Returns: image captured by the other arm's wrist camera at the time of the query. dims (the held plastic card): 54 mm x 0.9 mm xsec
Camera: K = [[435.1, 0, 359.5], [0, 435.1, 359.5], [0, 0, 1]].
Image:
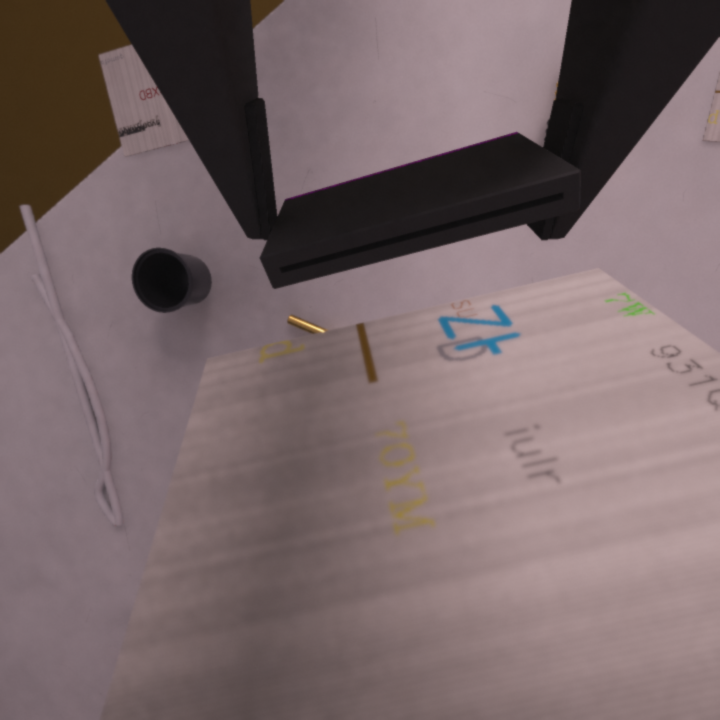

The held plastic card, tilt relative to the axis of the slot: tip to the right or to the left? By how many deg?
6.7 degrees left
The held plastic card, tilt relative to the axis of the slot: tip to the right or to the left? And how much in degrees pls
6.7 degrees left
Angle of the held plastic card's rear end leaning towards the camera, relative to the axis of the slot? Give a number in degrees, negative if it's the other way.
0.1
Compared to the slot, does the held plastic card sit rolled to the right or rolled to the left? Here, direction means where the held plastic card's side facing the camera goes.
Right
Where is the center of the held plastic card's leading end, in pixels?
x=401, y=315
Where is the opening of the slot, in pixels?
x=414, y=234
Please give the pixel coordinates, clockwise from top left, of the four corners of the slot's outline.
x=284, y=266, x=557, y=193, x=557, y=200, x=286, y=271
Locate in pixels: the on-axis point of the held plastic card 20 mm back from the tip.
x=441, y=414
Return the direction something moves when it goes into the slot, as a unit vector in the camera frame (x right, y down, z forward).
[-0.01, -0.60, 0.80]
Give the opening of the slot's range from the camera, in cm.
8.6 cm
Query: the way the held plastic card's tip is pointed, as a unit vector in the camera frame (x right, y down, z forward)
[-0.12, -0.57, 0.81]
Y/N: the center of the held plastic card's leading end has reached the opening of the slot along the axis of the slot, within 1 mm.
No
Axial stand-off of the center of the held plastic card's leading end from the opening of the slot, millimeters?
29.3 mm
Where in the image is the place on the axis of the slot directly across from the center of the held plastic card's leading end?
x=437, y=314
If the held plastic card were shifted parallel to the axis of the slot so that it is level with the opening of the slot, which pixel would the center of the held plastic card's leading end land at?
x=388, y=235
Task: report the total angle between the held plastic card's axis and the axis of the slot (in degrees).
6.7
